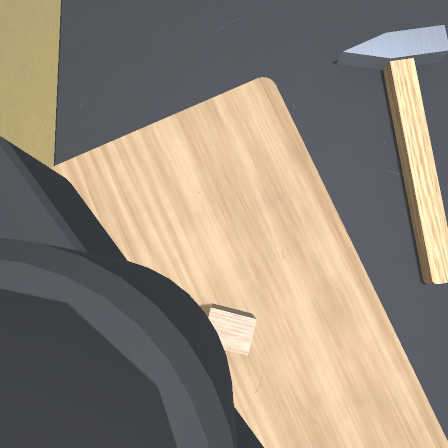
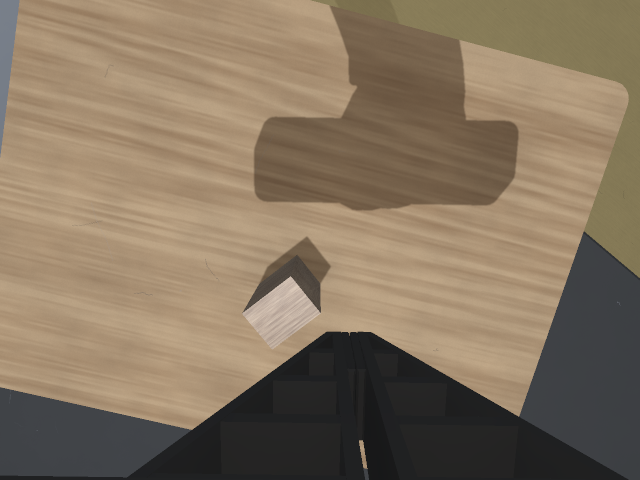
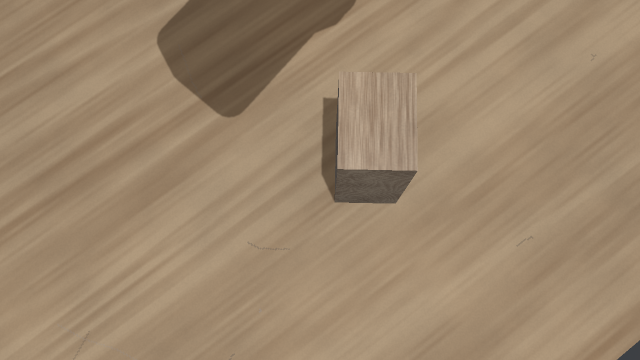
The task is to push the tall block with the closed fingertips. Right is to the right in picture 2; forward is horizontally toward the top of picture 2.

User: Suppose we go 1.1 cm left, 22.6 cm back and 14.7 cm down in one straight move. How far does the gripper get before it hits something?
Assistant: All the way
